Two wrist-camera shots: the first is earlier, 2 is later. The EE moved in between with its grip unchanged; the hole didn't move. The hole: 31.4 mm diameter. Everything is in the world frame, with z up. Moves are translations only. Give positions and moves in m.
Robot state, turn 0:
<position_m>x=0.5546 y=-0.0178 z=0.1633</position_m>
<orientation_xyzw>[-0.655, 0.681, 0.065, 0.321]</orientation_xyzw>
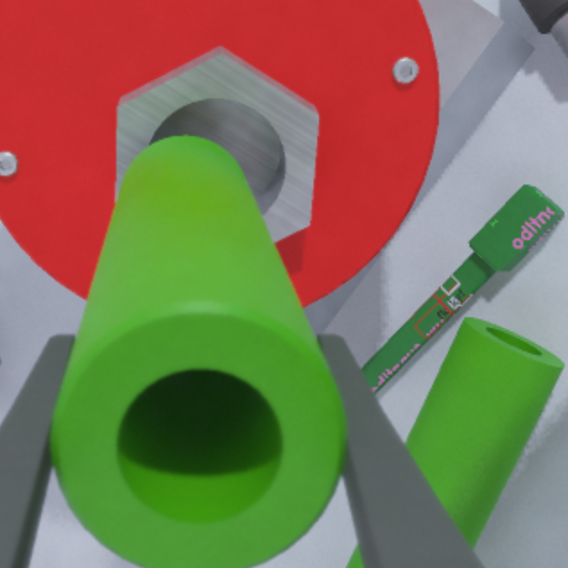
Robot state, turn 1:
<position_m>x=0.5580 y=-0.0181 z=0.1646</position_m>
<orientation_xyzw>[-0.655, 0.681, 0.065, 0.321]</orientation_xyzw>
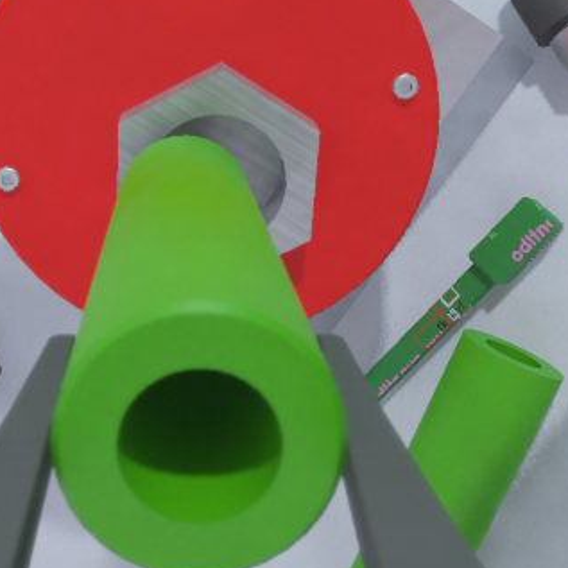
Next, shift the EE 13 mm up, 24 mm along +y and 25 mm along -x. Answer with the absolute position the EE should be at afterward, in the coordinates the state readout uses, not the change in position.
x=0.5330 y=0.0059 z=0.1776
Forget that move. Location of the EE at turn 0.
x=0.5546 y=-0.0178 z=0.1633
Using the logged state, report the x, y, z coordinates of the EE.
x=0.5580 y=-0.0181 z=0.1646
